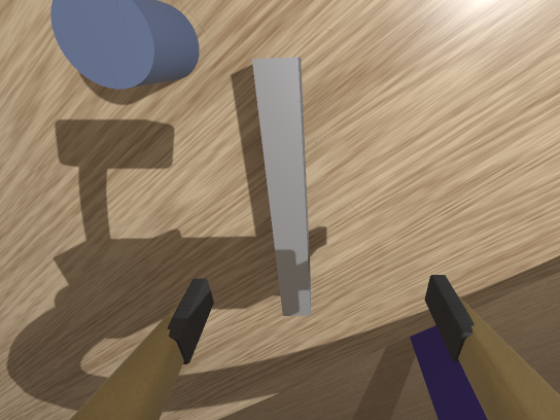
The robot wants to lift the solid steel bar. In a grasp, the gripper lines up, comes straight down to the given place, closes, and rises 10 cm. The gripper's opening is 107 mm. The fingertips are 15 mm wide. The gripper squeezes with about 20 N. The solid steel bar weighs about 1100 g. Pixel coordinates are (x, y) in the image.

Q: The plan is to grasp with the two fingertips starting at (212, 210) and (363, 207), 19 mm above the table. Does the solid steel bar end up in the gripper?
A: Yes.
